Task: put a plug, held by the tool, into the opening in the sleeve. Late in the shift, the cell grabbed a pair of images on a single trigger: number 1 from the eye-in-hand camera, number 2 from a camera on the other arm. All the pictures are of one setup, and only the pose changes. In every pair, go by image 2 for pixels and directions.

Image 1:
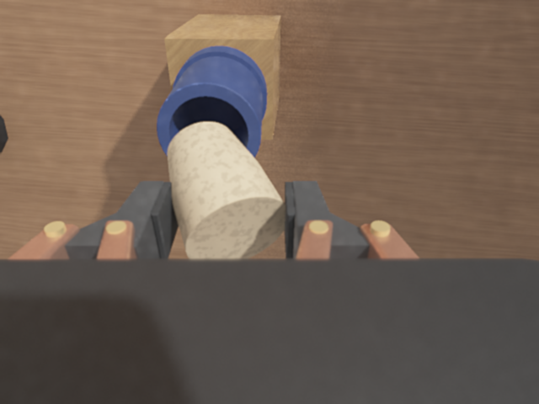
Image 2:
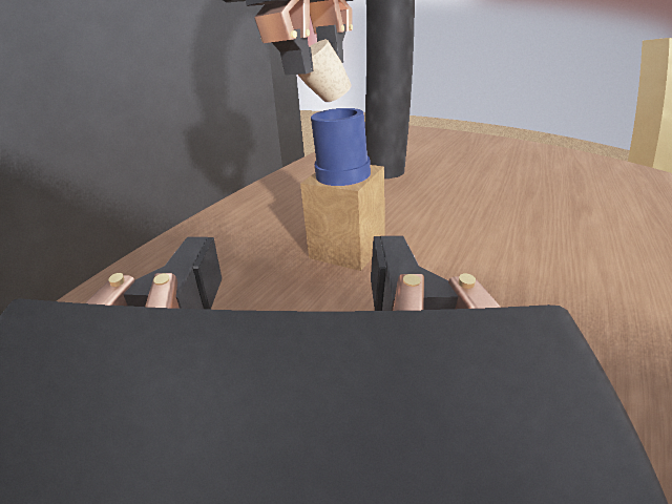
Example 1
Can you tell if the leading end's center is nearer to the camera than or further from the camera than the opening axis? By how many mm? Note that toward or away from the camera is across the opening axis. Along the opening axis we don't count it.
Nearer, 0.8 mm

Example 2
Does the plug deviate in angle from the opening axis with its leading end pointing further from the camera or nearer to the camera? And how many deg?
Further, 13°

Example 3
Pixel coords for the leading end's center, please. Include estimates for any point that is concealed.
(337, 92)

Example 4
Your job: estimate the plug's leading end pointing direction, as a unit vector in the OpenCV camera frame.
[0.54, 0.56, 0.63]

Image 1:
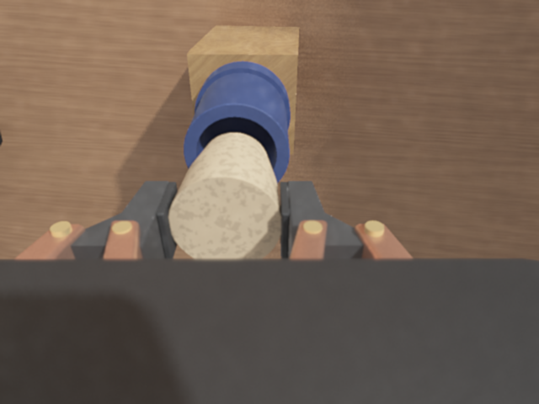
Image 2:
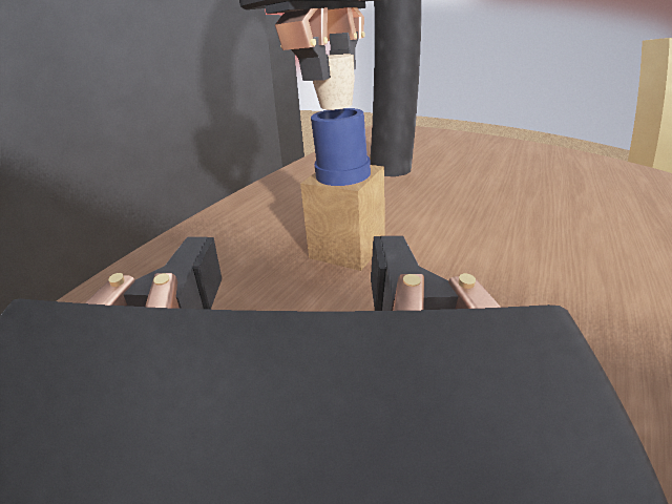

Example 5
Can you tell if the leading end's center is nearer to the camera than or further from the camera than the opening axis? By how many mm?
0.0 mm

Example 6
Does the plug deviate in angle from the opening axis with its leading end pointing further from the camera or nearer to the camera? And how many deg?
0°

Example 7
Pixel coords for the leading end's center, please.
(336, 105)

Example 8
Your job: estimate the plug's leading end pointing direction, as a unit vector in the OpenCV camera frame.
[0.10, 0.81, 0.57]

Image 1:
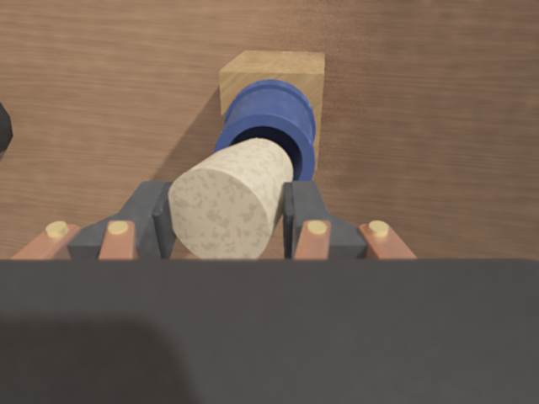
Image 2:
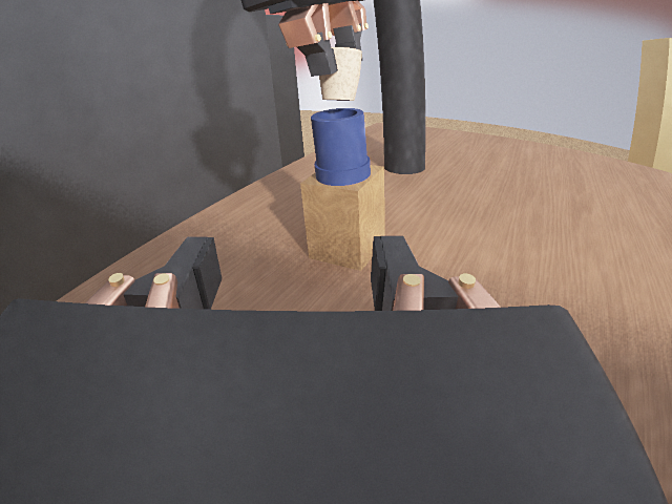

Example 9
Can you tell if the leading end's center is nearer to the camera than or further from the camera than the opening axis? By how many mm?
Nearer, 1.0 mm

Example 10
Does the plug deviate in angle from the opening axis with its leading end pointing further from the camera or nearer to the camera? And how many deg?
Nearer, 14°

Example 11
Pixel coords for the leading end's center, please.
(338, 100)

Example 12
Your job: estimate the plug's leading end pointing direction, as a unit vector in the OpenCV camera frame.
[-0.04, 0.93, 0.37]

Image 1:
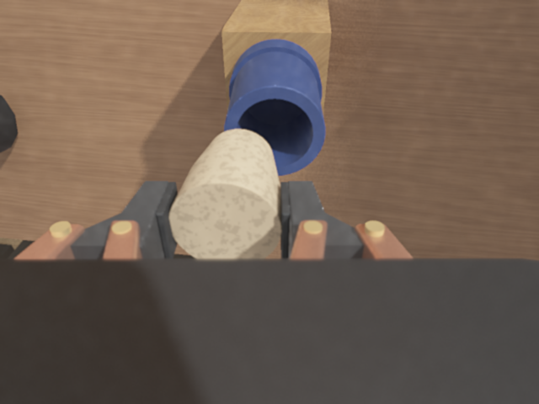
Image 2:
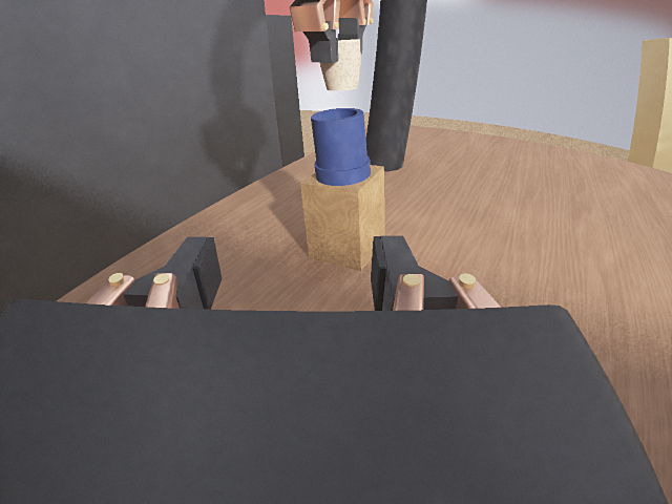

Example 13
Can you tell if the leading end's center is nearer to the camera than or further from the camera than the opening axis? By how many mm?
Further, 10.8 mm

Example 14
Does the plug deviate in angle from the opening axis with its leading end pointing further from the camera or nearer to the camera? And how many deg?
Nearer, 2°

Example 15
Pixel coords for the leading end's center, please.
(342, 88)

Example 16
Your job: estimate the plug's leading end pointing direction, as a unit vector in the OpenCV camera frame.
[0.08, 0.83, 0.55]

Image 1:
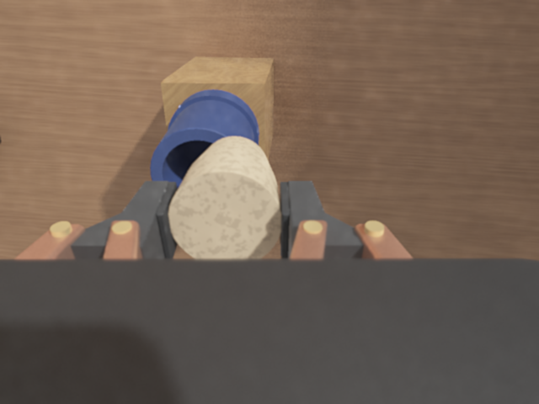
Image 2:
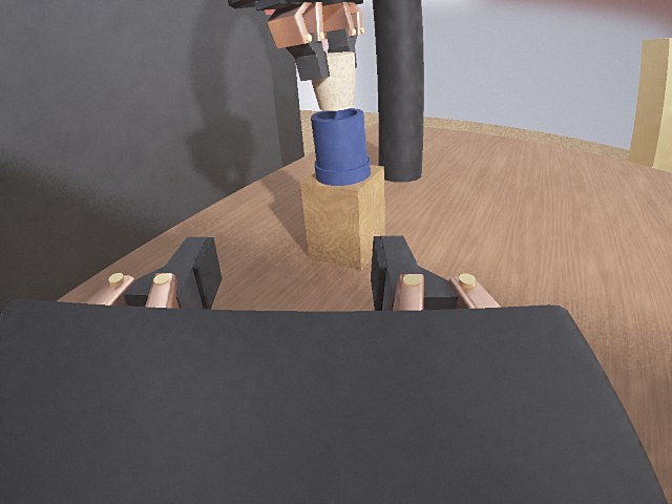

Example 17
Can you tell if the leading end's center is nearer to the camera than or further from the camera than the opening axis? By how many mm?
Nearer, 17.4 mm

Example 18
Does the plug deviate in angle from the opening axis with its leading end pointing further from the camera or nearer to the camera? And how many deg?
0°

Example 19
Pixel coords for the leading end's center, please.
(336, 106)

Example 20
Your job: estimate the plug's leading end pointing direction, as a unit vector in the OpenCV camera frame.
[0.10, 0.81, 0.57]
